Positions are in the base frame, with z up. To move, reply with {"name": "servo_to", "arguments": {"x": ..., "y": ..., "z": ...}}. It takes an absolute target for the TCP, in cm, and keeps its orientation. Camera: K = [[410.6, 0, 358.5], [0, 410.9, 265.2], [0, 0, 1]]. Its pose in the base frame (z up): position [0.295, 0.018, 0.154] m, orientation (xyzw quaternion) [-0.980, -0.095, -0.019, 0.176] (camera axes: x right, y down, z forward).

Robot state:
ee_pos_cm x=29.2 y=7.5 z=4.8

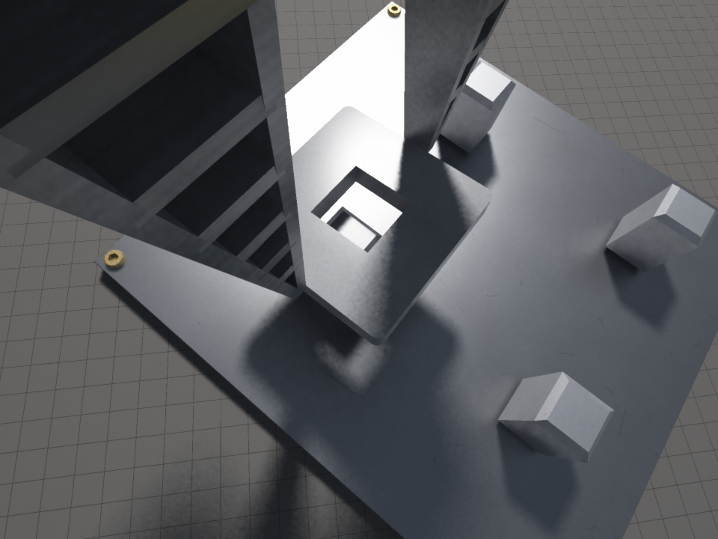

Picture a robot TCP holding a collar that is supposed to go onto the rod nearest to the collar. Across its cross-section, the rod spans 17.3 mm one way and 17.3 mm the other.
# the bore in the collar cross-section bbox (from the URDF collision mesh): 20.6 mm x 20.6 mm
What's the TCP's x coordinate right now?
29.2 cm
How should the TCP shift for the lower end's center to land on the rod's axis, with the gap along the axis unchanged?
{"name": "servo_to", "arguments": {"x": 28.8, "y": 7.1, "z": 4.8}}
